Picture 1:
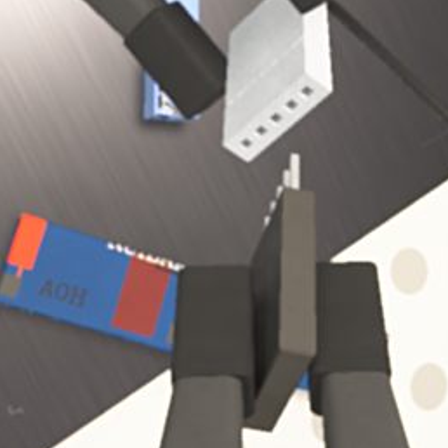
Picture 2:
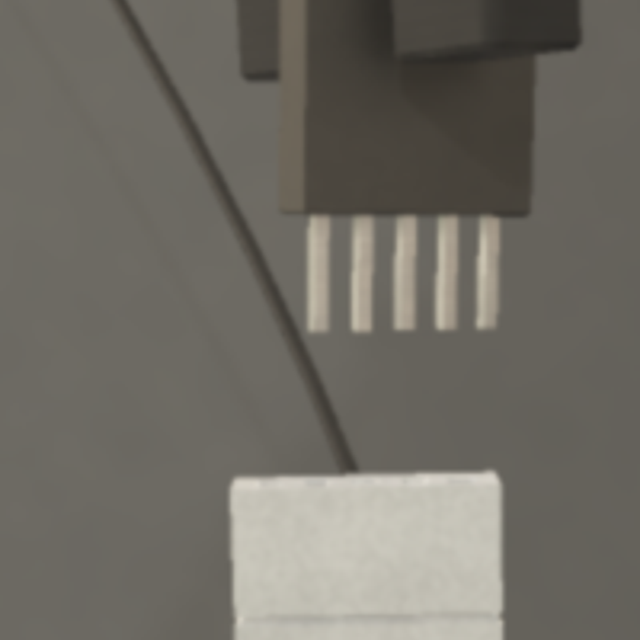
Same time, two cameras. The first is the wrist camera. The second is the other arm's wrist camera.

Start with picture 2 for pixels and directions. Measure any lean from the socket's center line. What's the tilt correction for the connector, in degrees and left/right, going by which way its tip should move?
2° right

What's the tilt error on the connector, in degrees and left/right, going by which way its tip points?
2° left

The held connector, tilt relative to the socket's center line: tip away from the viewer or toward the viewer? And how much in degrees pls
0°

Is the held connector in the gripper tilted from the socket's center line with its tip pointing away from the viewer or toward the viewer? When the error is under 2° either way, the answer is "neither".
neither

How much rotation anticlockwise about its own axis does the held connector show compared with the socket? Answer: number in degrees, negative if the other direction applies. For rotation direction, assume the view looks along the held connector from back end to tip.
26

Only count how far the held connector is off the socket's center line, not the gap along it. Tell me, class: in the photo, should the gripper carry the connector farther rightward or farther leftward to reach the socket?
It should carry it farther leftward.

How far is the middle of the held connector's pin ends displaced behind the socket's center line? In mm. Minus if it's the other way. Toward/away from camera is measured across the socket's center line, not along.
3.8

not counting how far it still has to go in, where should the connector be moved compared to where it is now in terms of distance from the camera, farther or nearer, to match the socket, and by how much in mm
nearer, 3.8 mm

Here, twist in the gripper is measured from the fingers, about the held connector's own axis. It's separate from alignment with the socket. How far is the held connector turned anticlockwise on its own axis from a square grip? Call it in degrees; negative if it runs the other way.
-18
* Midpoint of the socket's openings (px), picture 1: [276, 119]
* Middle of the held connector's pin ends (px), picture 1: [280, 189]
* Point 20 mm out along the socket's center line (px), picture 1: [276, 209]
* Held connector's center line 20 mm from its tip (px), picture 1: [278, 294]
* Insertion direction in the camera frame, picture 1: [0.00, -0.65, 0.76]
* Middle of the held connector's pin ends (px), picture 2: [404, 329]
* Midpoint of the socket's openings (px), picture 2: [364, 481]
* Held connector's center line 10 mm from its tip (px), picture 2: [406, 192]
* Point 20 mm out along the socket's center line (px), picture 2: [358, 204]
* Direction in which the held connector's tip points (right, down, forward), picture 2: [-0.01, 0.99, 0.14]
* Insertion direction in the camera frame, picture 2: [0.03, 0.99, 0.15]
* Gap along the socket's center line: 10.7 mm
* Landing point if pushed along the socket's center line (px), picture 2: [406, 472]
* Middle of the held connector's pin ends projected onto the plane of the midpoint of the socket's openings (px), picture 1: [280, 142]

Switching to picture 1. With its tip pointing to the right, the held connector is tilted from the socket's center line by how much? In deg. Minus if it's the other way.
1

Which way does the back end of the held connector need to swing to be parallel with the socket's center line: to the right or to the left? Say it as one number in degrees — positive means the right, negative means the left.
1
